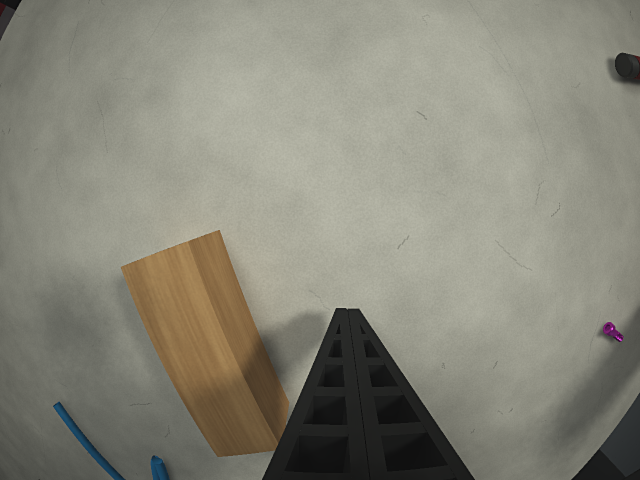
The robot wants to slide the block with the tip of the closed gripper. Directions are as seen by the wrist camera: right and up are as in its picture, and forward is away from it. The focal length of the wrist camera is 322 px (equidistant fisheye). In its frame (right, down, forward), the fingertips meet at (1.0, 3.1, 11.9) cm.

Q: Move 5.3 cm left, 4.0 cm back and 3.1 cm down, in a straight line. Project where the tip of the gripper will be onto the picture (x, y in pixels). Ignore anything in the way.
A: (178, 441)

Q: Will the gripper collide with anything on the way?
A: No.
